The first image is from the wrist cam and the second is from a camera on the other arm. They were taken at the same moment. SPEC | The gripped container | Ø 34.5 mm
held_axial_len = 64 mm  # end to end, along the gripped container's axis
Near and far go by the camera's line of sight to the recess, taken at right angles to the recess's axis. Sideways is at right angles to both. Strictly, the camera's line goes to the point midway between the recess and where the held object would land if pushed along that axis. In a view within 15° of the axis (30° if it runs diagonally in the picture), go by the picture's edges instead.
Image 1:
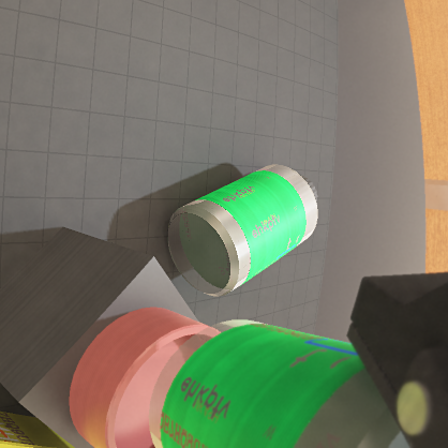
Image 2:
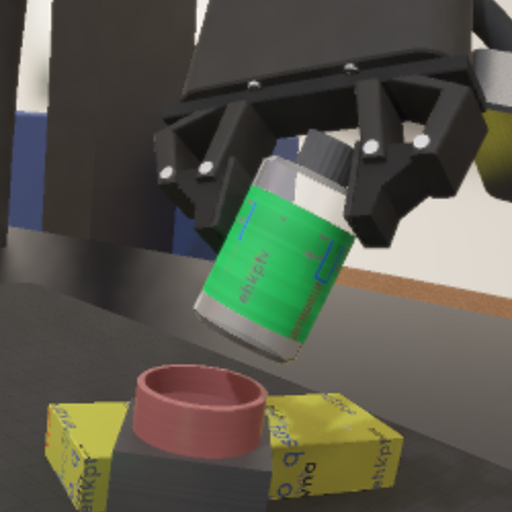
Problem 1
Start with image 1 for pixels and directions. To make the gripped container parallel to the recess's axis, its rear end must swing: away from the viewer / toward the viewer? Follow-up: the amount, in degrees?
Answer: Away, 21.3°

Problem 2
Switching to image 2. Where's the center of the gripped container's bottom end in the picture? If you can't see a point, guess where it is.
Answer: (241, 338)

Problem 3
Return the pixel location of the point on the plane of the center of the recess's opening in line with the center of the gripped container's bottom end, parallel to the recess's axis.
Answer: (234, 393)

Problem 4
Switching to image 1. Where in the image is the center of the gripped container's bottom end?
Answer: (225, 400)

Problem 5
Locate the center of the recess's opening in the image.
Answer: (178, 405)

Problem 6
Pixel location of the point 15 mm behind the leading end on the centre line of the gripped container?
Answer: (266, 423)

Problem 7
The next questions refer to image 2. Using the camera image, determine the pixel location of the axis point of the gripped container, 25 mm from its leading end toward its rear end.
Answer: (279, 263)

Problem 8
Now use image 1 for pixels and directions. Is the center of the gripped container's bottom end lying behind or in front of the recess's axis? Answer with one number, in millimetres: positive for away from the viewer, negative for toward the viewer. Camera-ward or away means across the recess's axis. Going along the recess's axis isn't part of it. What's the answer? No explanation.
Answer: -9

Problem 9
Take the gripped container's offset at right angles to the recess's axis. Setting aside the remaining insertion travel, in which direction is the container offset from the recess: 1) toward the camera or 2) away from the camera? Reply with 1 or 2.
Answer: 1

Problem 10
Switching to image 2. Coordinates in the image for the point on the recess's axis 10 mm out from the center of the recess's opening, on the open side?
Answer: (206, 354)

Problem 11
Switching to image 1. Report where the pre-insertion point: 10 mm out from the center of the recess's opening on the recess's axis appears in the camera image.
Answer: (208, 422)

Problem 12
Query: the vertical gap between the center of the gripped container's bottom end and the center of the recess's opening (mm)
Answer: 17 mm

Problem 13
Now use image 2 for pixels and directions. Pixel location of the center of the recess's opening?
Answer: (202, 385)

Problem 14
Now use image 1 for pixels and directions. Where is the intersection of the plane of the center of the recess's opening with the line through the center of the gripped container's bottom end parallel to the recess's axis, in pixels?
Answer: (170, 371)
